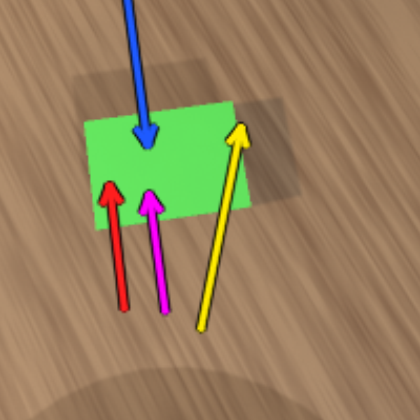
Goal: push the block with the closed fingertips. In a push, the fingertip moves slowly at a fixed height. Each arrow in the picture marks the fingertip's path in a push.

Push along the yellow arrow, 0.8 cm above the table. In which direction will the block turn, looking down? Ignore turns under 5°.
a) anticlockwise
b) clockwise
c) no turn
a
